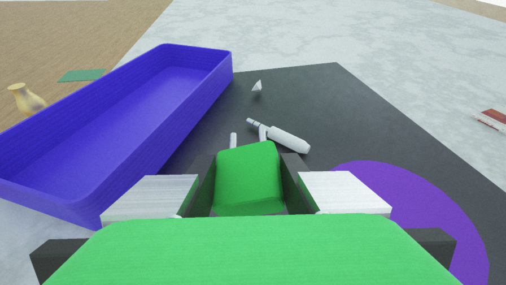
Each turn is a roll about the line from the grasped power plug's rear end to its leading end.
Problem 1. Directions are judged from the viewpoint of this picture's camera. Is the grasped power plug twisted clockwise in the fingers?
No
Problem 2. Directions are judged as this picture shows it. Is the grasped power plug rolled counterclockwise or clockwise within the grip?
Counterclockwise
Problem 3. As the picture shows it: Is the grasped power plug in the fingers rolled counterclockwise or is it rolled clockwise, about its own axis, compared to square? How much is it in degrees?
Counterclockwise, 18°
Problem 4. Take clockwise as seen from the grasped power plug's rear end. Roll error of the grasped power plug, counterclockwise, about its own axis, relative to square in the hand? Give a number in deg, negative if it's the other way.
18
